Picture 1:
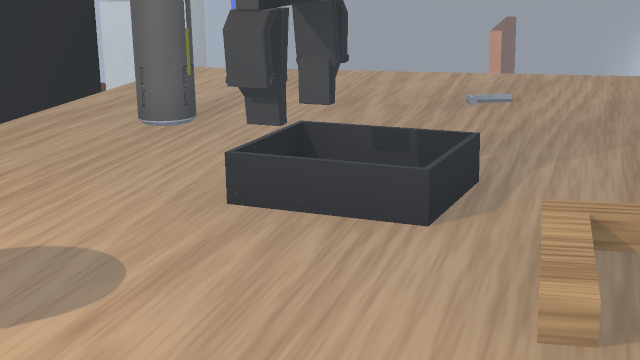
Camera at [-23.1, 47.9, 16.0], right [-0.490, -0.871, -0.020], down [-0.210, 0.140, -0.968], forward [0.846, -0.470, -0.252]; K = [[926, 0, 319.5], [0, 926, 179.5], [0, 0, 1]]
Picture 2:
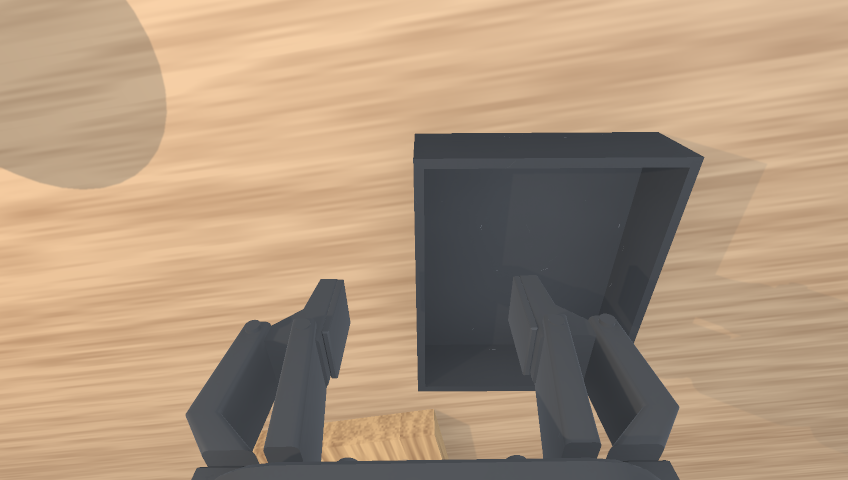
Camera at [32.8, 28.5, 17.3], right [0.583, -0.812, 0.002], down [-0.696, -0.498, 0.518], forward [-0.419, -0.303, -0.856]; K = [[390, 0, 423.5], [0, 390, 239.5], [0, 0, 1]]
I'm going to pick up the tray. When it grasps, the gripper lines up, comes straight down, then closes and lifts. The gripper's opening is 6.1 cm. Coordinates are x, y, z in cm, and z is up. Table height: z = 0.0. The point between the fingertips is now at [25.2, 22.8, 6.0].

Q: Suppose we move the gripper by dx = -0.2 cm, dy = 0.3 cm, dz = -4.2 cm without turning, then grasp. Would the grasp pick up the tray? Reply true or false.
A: true
